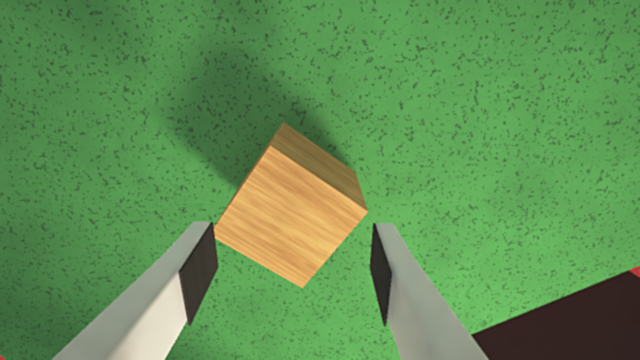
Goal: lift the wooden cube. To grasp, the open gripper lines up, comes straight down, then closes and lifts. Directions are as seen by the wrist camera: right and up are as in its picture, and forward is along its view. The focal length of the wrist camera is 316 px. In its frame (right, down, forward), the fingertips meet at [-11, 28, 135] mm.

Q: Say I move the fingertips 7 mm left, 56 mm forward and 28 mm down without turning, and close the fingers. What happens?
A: It slips out as the fingers close.

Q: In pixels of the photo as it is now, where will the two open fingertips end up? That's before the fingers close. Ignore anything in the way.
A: [234, 272] and [344, 272]
